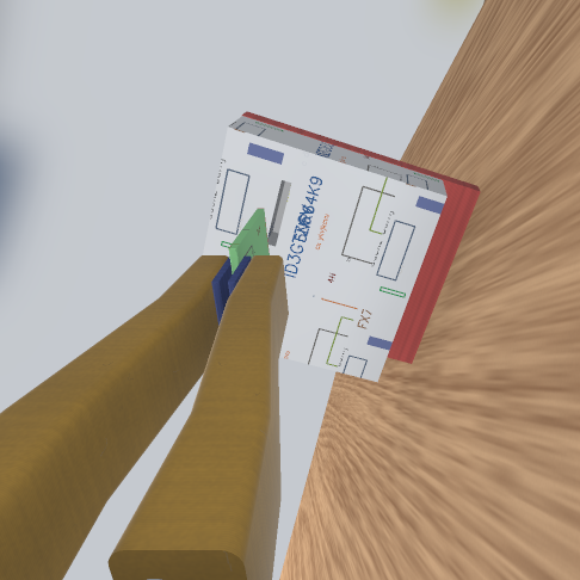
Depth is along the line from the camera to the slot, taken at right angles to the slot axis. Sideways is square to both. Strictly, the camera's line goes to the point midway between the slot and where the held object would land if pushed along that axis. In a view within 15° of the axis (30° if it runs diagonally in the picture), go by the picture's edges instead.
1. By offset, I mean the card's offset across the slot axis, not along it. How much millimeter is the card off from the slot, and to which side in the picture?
1 mm to the right

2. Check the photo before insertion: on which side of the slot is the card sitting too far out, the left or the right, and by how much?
The right, 1 mm

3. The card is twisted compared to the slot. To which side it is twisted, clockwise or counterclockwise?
Counterclockwise

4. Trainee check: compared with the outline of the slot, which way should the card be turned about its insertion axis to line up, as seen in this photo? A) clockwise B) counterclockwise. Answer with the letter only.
A
